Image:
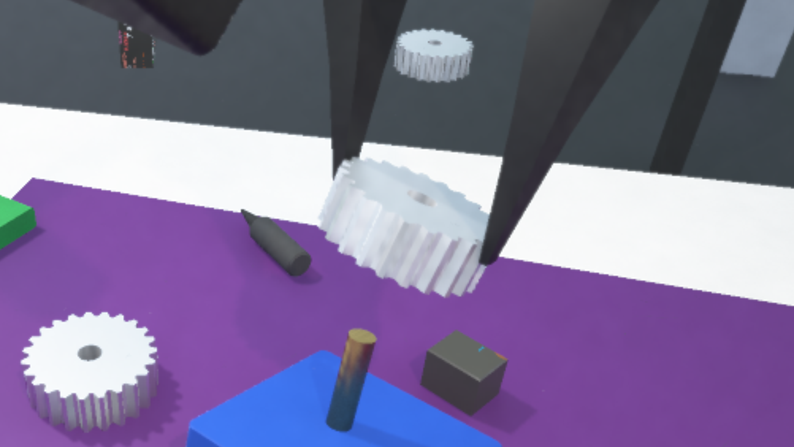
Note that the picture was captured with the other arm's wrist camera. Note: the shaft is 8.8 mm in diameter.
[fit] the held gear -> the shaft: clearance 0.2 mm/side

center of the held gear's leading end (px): (397, 249)
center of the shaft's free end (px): (362, 335)
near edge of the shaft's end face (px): (360, 342)
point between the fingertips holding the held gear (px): (408, 229)
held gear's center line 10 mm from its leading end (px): (412, 218)
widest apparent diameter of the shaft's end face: 29 px
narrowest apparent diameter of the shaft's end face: 13 px
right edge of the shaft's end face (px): (376, 339)
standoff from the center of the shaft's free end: 31.2 mm
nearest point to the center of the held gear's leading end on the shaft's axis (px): (386, 243)
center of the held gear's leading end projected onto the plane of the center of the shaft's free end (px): (371, 342)
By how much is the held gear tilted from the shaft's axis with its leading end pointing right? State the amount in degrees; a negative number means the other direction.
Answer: -10.3
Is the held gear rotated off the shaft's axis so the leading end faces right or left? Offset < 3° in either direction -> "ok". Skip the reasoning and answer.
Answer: left
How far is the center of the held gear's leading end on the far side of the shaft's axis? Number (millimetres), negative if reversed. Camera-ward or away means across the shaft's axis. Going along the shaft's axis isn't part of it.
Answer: -2.4
